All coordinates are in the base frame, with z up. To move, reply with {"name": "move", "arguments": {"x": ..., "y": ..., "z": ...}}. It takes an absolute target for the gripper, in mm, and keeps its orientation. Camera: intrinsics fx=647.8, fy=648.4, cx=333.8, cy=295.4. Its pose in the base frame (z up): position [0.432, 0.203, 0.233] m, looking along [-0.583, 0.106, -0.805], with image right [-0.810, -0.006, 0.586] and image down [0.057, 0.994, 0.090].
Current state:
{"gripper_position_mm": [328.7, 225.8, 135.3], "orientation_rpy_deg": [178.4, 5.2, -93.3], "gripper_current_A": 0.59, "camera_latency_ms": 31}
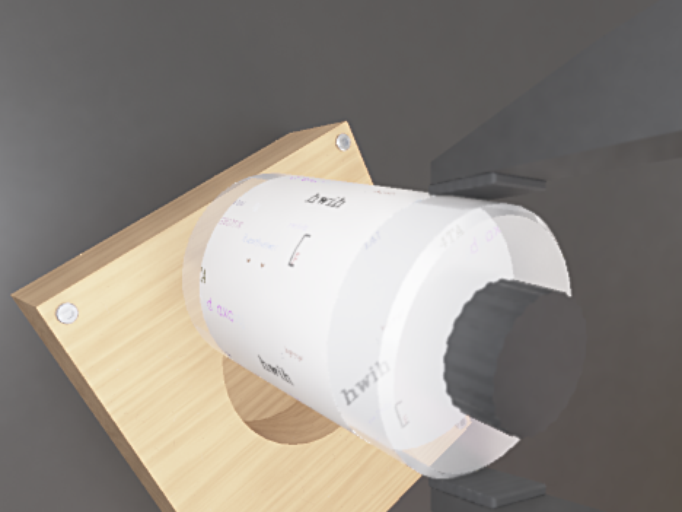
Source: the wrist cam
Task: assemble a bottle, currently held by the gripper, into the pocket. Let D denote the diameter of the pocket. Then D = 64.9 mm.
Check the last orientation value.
[178.4, 5.2, -93.3]
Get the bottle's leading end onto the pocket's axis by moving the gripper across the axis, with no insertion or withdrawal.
{"name": "move", "arguments": {"x": 306.1, "y": 255.8, "z": 135.3}}
